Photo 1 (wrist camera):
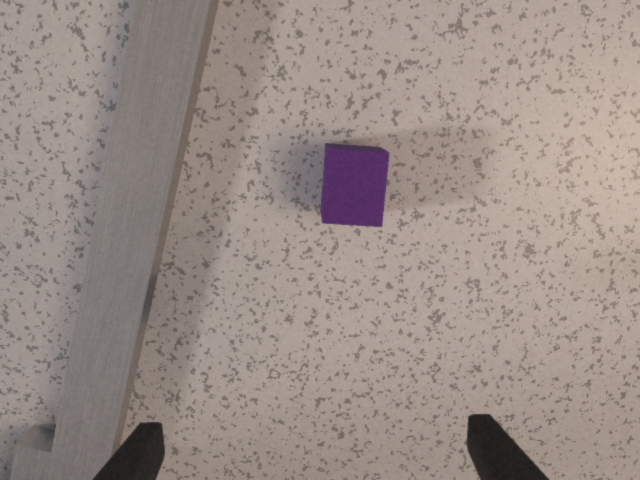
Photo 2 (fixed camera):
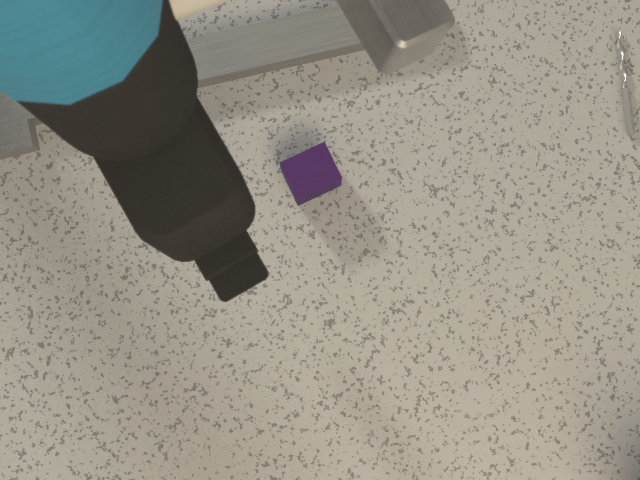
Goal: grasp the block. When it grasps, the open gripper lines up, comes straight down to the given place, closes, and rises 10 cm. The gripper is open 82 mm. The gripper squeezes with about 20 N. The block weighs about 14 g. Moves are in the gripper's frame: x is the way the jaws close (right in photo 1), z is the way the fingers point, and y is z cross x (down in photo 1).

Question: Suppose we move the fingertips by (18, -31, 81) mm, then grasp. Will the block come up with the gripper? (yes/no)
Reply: no
